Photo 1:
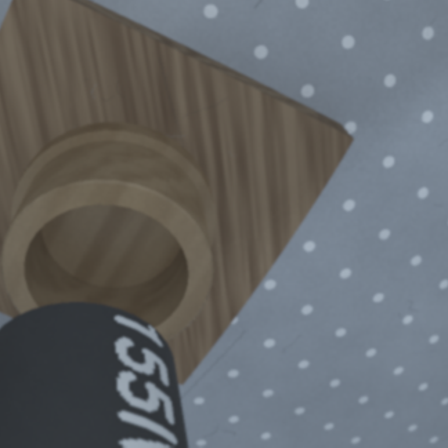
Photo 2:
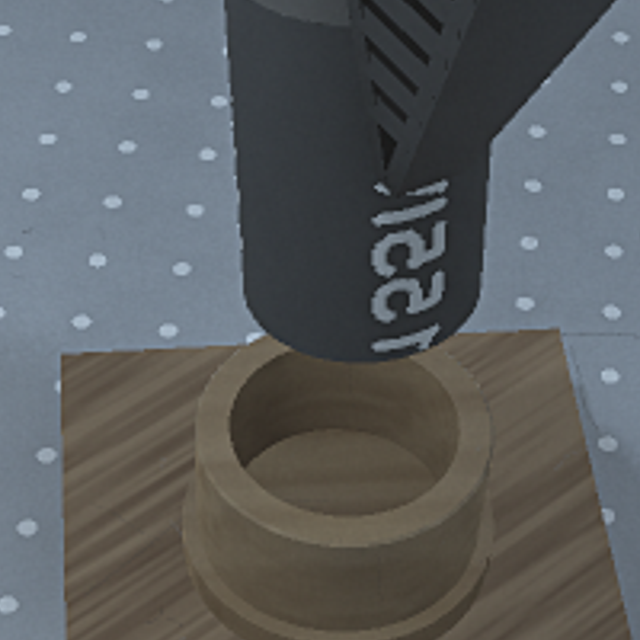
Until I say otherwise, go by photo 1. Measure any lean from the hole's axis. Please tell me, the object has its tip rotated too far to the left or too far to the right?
Too far to the left.

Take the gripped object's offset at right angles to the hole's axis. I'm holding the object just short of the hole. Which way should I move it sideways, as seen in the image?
Right.

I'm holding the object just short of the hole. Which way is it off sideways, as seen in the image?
Left.

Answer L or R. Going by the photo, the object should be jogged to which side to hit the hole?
R
